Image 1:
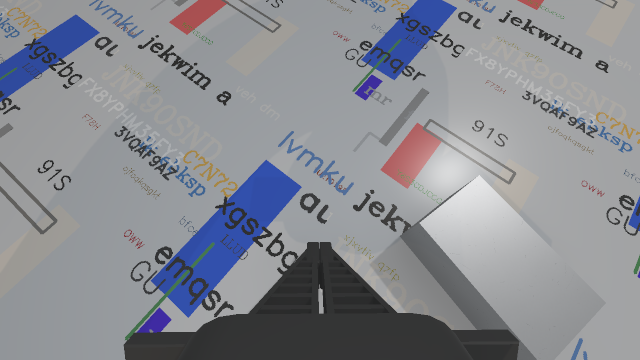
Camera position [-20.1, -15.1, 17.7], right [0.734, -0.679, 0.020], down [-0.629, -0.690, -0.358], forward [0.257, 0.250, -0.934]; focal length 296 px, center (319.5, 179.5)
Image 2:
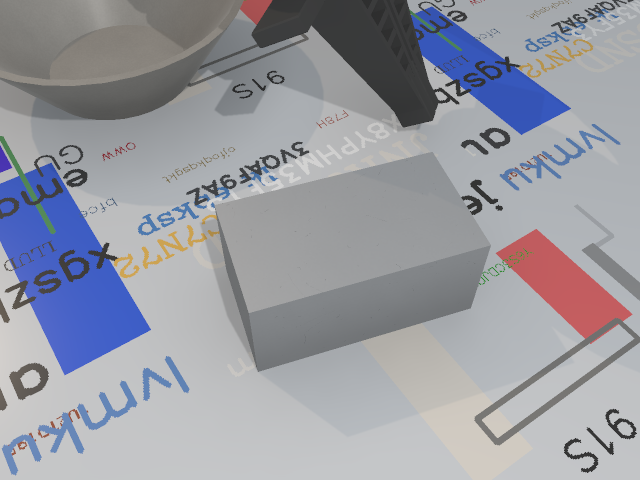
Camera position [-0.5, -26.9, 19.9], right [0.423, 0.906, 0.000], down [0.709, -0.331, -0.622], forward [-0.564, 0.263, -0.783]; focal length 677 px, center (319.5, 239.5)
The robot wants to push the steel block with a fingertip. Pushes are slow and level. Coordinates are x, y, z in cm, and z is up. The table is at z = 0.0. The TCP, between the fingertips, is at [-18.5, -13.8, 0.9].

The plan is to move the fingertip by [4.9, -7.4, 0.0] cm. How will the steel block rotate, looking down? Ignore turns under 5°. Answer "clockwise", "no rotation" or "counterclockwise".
counterclockwise

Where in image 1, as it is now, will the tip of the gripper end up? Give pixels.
[479, 293]

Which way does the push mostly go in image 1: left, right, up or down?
right
